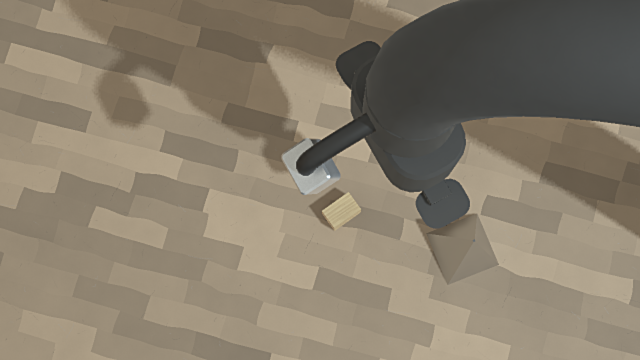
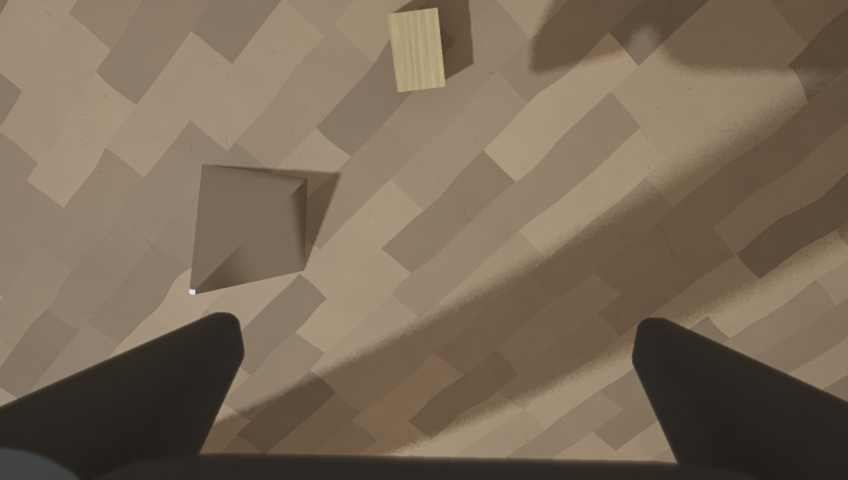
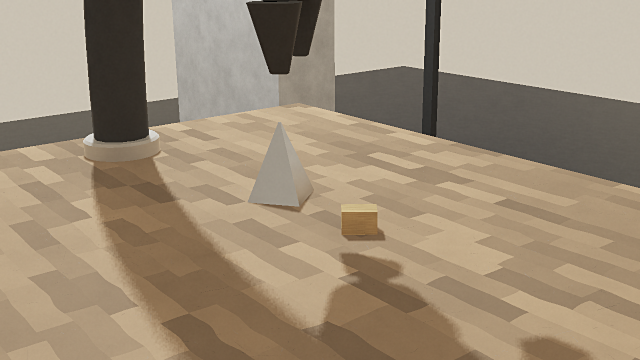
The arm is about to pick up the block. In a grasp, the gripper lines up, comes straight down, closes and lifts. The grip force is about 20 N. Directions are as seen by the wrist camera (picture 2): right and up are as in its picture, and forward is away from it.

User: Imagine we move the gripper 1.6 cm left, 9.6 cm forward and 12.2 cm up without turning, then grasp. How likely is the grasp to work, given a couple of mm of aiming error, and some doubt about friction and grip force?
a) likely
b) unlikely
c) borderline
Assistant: c
